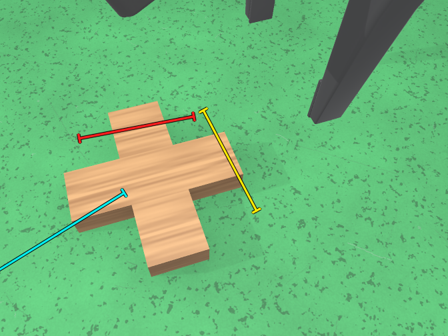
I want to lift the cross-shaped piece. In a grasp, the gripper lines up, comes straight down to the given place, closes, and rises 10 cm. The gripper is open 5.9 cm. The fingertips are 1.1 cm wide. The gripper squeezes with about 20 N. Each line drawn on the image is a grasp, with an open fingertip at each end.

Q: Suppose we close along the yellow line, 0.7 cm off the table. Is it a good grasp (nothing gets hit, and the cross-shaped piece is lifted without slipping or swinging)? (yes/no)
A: yes
